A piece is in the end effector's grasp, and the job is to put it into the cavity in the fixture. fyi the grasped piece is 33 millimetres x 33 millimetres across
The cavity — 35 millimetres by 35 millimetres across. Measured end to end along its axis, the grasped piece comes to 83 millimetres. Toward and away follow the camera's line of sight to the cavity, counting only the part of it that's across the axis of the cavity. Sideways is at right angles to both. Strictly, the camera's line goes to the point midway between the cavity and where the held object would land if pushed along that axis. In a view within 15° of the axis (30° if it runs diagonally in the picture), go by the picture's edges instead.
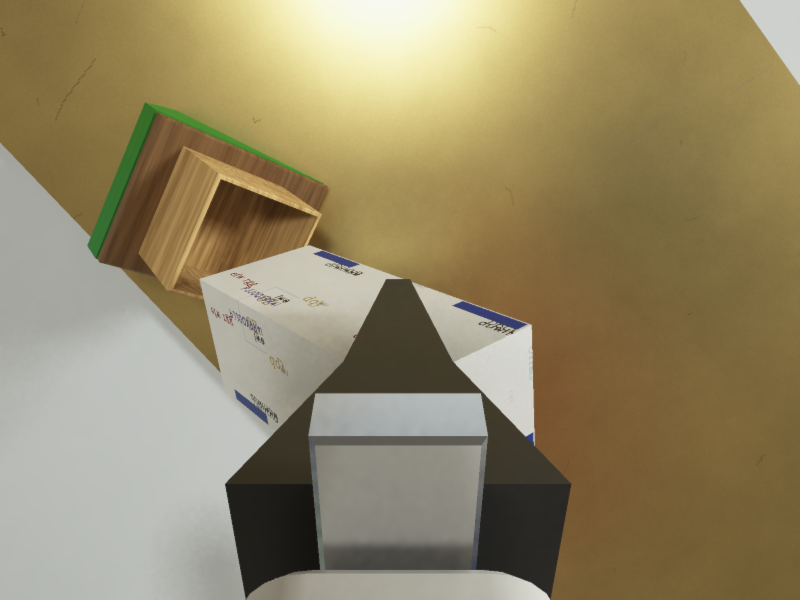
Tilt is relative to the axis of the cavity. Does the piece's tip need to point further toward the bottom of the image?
No
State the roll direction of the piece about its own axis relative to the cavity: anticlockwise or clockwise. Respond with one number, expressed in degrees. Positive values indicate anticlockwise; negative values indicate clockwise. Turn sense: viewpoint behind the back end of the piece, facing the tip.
32
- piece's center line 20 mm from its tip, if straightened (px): (299, 350)
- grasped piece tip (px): (267, 316)
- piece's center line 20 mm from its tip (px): (303, 337)
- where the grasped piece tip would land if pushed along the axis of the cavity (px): (233, 281)
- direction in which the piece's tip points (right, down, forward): [-0.61, -0.25, 0.75]
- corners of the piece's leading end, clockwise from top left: (199, 278), (308, 245), (325, 349), (224, 390)
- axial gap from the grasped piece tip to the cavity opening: 25.0 mm
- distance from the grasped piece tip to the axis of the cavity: 10.5 mm
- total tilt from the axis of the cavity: 11°
